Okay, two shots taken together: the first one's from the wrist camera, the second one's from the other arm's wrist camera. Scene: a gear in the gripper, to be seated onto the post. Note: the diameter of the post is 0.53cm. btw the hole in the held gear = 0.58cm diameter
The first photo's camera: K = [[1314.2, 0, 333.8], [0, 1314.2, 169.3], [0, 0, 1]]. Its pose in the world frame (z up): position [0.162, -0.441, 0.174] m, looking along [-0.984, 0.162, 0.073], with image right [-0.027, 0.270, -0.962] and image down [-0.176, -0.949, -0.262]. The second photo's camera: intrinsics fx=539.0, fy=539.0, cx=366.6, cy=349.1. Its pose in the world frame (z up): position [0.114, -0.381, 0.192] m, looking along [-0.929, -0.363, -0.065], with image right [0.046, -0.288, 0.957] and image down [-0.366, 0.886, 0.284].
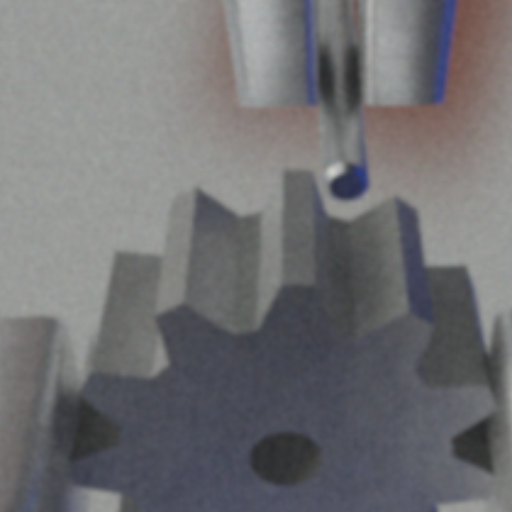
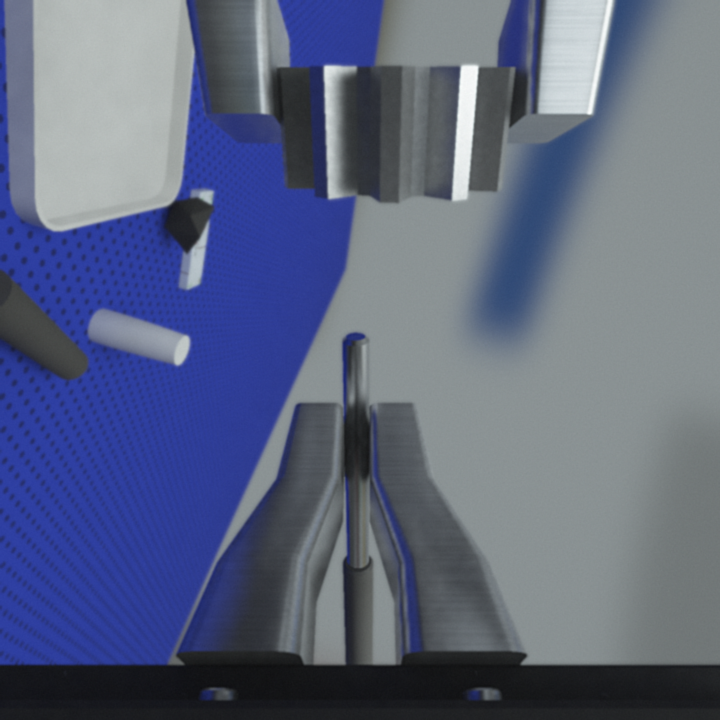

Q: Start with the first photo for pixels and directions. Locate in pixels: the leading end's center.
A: (287, 333)
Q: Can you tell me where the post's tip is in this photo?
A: (345, 186)
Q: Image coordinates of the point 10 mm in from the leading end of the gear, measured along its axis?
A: (286, 408)
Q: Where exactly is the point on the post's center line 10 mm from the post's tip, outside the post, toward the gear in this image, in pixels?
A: (349, 239)
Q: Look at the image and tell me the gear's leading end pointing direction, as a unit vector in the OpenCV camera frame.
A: [-0.03, -0.52, 0.85]
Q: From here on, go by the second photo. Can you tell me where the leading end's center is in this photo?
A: (393, 180)
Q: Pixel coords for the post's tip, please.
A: (355, 336)
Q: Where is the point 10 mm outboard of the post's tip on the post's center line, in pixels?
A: (355, 285)
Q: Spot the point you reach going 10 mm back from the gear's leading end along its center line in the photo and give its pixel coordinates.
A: (394, 112)
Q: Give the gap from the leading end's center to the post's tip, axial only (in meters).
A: 0.0286
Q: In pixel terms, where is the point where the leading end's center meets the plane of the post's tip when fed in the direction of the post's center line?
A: (389, 342)
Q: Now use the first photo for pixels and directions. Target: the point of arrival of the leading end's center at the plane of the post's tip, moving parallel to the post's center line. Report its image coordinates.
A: (288, 165)
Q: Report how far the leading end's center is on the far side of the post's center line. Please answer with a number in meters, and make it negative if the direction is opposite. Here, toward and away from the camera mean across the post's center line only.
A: -0.0029
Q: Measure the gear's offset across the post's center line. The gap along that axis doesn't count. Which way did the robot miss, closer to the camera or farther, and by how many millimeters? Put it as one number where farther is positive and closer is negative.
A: -2.9 mm
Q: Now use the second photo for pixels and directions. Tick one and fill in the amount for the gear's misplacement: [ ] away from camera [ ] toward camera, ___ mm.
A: Toward camera, 2.7 mm
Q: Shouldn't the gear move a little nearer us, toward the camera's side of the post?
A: No
